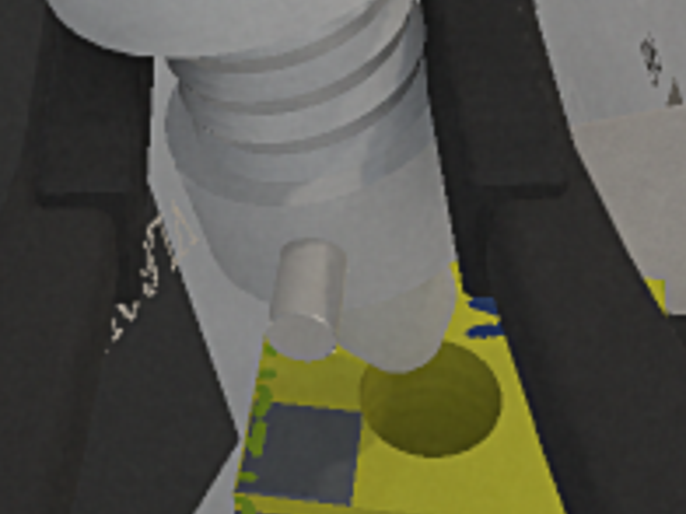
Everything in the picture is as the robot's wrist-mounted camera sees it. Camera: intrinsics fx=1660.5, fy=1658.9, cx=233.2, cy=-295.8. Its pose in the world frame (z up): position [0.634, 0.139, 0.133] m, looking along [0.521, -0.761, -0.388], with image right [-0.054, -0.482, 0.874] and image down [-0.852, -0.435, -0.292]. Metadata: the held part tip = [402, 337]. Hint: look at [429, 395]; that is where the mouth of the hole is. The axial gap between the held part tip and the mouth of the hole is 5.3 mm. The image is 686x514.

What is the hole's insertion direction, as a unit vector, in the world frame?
[-0.52, -0.76, -0.39]
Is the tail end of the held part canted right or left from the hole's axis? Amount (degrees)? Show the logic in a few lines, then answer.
Tip at [402, 337]
30 mm back along its center line: [291, 26]
If it were straight, that would be at [397, 11]
The difference has a component of 105.8 px left
At about 15.39 px/mm, that's 105.8 / 15.39 = 6.9 mm
Its tail end leans asin(6.9 / 30) = 13° that way, so its tip points right
=> Left, 13 degrees
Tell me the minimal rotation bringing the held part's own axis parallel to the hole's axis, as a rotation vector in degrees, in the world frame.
[11, -6, -3]
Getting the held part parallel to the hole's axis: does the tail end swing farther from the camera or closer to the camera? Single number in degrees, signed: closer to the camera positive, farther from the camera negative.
-1
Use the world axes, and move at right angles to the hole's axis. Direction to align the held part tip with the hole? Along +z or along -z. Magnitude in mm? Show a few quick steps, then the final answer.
Move right ≈ 2.0 mm, along [-0.10, -0.40, 0.91]
Move farther from the camera ≈ -0.6 mm, along [0.85, -0.51, -0.13]
z: 2.0 × 0.91 + -0.6 × -0.13 = 1.9 mm
=> +z, 1.9 mm
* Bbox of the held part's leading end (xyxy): [362, 304, 442, 372]
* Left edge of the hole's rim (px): [358, 393]
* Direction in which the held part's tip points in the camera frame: [0.29, 0.85, 0.44]
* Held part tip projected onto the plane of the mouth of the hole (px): [403, 388]
